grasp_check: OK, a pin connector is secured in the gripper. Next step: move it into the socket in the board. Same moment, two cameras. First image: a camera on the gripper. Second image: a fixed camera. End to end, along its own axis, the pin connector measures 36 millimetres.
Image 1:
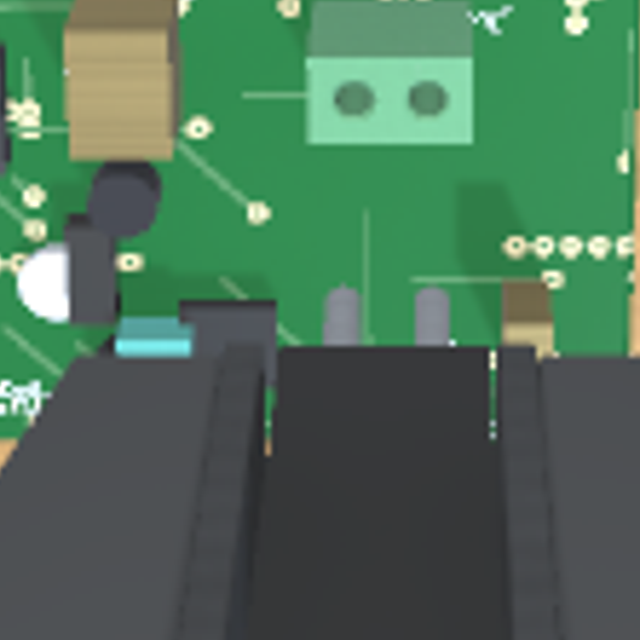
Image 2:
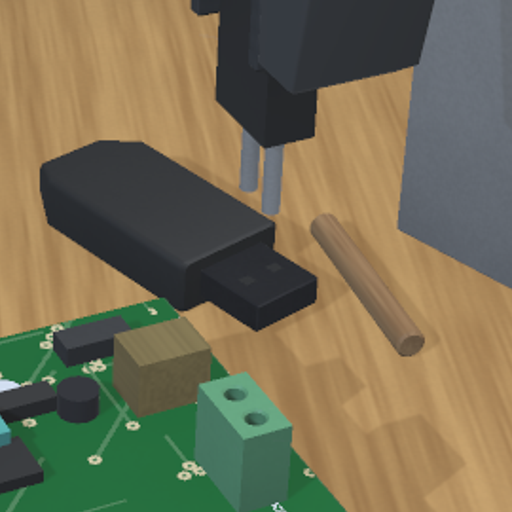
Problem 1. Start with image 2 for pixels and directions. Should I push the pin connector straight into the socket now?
Yes. It's lined up and straight, so slide it straight in.
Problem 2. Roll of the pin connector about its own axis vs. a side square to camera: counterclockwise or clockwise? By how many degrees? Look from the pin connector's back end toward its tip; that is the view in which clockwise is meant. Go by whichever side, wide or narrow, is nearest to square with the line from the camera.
counterclockwise, 30.0 deg
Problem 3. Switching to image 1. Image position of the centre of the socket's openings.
x=390, y=100
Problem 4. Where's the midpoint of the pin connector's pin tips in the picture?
x=387, y=301
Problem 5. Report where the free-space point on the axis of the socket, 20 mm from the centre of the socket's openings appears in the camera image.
x=386, y=235
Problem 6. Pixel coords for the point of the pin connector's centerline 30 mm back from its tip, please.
x=377, y=629
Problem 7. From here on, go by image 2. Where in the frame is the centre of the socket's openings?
x=245, y=404
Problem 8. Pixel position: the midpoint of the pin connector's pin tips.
x=259, y=198
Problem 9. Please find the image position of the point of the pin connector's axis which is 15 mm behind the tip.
x=266, y=78
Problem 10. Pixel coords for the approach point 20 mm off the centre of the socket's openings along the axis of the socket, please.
x=254, y=260
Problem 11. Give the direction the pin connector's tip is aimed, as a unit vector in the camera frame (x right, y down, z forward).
[-0.05, 0.85, 0.53]
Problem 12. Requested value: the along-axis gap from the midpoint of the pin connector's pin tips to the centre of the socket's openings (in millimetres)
28 mm
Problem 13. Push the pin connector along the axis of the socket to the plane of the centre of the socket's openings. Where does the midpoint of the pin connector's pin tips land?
x=245, y=405
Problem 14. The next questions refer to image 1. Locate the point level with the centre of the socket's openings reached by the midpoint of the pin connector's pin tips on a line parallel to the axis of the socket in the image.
x=393, y=101
